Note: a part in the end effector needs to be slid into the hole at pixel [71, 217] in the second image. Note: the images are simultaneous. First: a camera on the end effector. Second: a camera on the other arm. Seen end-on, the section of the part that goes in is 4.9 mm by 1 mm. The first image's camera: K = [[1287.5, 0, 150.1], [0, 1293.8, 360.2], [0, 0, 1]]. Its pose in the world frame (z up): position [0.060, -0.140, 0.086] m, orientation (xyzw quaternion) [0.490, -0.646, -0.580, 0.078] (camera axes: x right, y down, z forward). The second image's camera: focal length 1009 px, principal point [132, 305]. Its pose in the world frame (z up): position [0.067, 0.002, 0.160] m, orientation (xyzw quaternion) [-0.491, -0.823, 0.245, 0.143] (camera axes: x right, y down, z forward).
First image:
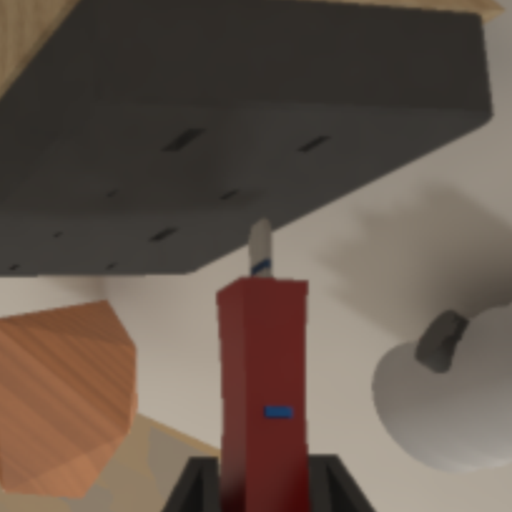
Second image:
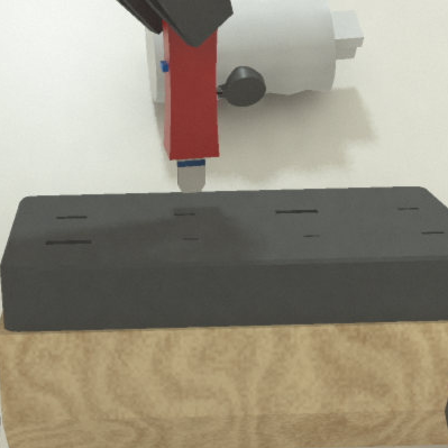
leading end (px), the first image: [260, 222]
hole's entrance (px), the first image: [313, 144]
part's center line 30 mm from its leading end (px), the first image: [264, 477]
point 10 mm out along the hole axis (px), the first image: [323, 240]
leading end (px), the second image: [191, 192]
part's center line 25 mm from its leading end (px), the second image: [189, 53]
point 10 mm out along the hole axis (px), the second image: [69, 161]
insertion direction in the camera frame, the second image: [0.02, 0.93, 0.36]
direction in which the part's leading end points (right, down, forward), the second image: [0.04, 0.89, 0.46]
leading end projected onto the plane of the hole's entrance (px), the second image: [191, 207]
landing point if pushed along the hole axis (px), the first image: [257, 199]

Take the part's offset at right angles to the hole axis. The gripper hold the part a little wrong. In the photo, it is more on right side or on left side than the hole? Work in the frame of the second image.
Right side

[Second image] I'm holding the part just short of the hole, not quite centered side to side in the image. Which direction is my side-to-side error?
Rightward.

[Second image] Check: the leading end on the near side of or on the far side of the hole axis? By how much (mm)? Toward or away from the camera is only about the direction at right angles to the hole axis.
far side, 5 mm

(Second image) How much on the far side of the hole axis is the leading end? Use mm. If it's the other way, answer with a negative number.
5

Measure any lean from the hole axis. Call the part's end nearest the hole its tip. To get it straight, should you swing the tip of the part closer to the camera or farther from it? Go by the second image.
closer

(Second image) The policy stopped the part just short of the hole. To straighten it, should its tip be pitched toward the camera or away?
Its tip should be pitched toward the camera.

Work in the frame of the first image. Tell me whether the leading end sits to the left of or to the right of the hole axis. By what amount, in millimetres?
left, 7 mm

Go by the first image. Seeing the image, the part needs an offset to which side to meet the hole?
The right

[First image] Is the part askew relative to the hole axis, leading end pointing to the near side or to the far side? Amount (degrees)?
far side, 3.8°
